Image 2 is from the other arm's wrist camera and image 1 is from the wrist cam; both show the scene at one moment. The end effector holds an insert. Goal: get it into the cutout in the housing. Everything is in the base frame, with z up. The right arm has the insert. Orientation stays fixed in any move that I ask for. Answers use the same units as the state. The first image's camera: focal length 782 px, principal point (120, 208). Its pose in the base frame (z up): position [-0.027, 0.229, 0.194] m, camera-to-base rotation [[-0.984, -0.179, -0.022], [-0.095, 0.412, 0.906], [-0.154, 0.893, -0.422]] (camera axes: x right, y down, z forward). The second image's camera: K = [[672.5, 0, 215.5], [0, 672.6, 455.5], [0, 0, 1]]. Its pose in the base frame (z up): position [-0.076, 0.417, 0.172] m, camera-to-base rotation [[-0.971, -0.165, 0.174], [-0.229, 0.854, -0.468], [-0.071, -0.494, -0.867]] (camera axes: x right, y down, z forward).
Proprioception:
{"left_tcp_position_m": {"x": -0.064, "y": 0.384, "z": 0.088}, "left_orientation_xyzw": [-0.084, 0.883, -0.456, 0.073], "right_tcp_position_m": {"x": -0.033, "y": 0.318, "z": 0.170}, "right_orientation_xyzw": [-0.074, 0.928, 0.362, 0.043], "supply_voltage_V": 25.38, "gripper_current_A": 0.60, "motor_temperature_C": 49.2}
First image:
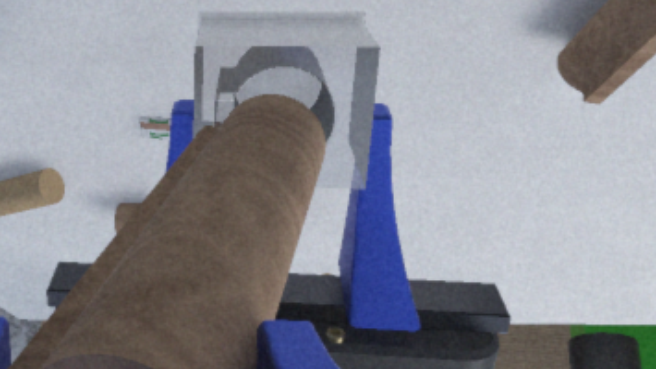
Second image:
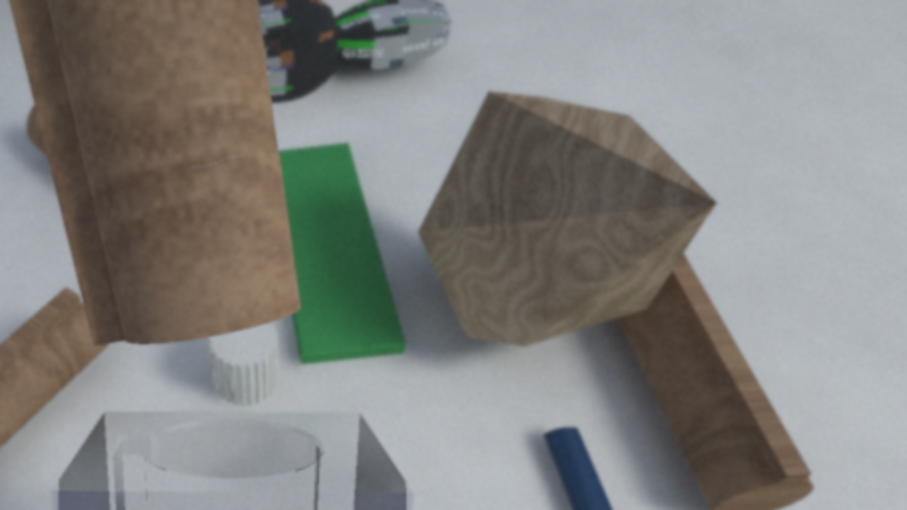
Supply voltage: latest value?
25.38 V
